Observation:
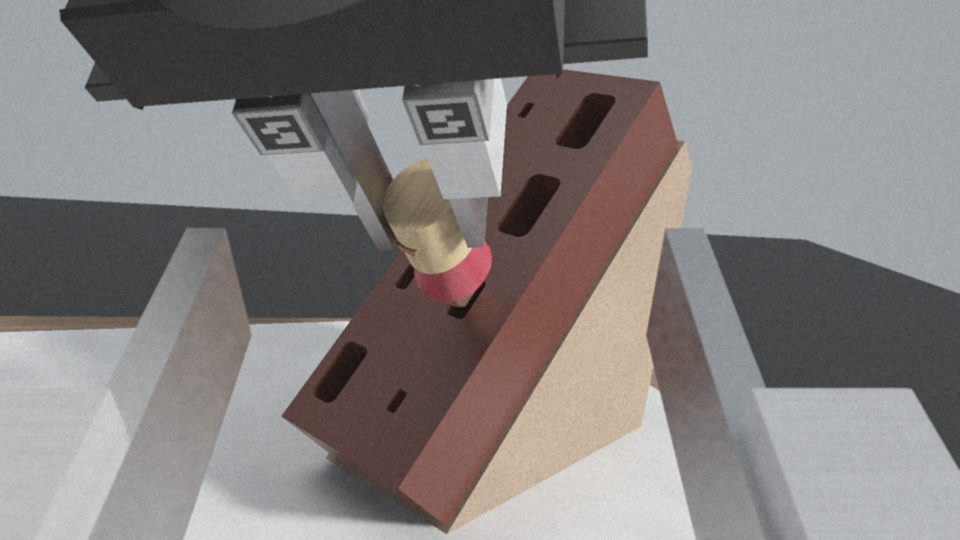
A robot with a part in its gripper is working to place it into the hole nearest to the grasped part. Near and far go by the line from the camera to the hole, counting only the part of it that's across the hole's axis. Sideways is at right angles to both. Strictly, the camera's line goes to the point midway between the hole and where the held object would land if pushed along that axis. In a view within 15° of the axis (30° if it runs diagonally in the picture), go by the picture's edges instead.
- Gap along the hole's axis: 0.9 mm
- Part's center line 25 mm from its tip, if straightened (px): (437, 258)
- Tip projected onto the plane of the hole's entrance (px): (467, 298)
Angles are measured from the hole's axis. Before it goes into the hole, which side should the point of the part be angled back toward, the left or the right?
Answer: It should be angled back toward the right.
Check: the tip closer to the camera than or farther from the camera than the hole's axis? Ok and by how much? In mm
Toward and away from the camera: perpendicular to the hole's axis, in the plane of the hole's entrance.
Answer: 0.4 mm closer
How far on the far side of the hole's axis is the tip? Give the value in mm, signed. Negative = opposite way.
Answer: -0.4
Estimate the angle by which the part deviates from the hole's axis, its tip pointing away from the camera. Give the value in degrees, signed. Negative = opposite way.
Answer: 13
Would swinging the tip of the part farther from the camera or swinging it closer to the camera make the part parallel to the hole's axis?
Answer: Closer
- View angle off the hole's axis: 42°
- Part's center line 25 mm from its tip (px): (451, 263)
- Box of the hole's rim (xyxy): [444, 275, 488, 320]
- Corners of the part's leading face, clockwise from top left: (468, 286), (475, 290), (464, 307), (456, 303)
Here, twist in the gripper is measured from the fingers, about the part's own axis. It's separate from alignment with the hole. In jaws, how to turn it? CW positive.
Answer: -29°
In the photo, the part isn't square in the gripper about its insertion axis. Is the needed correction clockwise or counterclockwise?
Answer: Counterclockwise
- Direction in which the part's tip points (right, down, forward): [0.18, 0.49, 0.85]
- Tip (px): (466, 296)
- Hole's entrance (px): (466, 297)
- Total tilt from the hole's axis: 14°
